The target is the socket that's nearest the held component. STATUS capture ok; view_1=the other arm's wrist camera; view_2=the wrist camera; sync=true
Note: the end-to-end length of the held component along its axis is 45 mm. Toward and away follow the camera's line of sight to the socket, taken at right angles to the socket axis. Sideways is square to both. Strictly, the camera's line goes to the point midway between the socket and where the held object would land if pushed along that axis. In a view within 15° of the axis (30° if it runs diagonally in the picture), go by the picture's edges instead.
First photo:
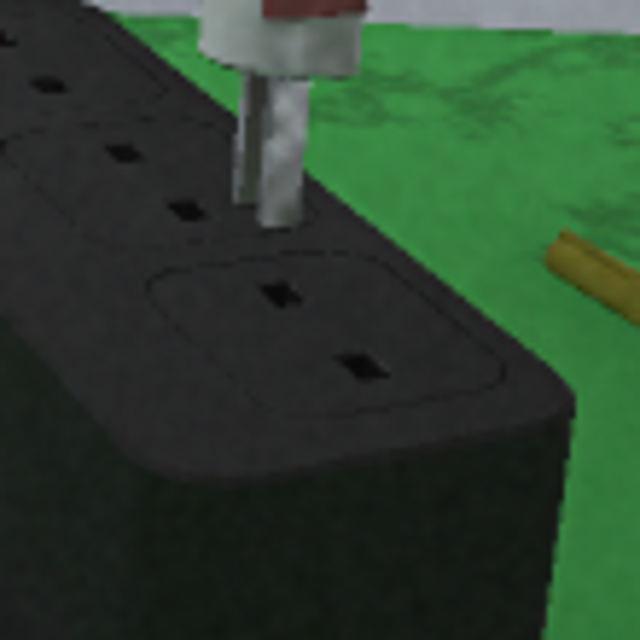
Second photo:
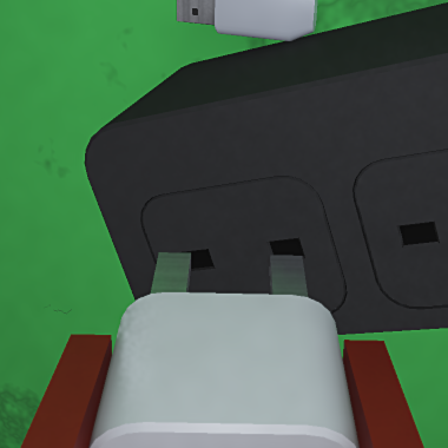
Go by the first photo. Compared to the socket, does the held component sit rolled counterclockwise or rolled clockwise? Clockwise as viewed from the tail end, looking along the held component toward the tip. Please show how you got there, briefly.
Across its tip, its midline runs from [247, 215] to [278, 217]
Matched to the socket, that would run from [248, 216] to [276, 216]
So it's rolled about 20° clockwise
Answer: clockwise
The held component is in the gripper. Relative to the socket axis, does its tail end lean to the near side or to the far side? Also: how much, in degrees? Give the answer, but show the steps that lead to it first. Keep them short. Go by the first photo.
If it were straight, the held component would be seen about 67° from end-on
It's seen about 83° from end-on
Its tail end leans 83 - 67 = 16° to the far side, so its tip points to the near side
Answer: 16 deg to the far side
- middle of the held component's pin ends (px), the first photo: [262, 216]
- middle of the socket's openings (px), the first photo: [322, 328]
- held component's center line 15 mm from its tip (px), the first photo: [272, 97]
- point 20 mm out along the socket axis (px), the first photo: [337, 184]
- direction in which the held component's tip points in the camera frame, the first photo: [-0.09, 0.99, 0.07]
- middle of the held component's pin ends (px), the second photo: [230, 260]
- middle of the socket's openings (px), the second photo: [240, 255]
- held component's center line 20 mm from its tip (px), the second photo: [228, 335]
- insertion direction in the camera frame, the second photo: [0.27, -0.32, 0.91]
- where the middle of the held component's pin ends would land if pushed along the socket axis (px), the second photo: [249, 223]
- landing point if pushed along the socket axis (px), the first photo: [253, 321]
